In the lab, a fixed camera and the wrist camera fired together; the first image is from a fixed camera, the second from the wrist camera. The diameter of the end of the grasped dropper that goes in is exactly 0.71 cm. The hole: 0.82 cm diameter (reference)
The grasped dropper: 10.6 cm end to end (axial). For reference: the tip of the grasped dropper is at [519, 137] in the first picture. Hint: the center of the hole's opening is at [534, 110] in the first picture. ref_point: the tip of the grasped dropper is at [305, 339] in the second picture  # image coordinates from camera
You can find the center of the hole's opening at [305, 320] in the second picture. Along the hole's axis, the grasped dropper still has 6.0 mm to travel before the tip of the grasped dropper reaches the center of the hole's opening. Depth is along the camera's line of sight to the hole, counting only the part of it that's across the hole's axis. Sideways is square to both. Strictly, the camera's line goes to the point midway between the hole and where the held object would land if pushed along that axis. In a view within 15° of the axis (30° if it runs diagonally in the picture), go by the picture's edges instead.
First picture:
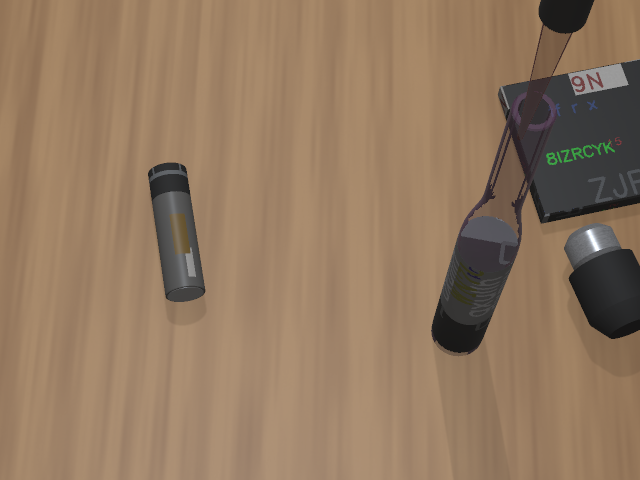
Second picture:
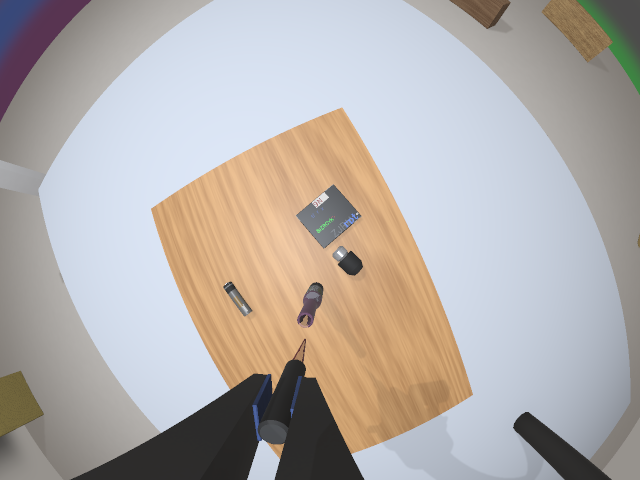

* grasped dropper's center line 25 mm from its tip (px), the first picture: [539, 81]
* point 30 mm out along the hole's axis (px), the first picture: [557, 45]
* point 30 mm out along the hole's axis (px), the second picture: [300, 333]
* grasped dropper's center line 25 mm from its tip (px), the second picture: [301, 351]
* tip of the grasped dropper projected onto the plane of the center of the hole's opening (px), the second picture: [305, 336]
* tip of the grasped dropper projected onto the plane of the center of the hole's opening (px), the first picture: [515, 149]
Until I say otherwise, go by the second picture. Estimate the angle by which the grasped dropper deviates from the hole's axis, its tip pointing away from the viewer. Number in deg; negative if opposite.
2
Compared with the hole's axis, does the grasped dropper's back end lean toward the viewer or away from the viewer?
toward
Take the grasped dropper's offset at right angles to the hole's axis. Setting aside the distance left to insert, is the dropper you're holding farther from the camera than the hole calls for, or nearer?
Farther
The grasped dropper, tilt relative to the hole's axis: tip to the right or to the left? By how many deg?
1° right
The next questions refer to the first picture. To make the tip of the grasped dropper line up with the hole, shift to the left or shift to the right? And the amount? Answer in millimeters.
1.2 mm right
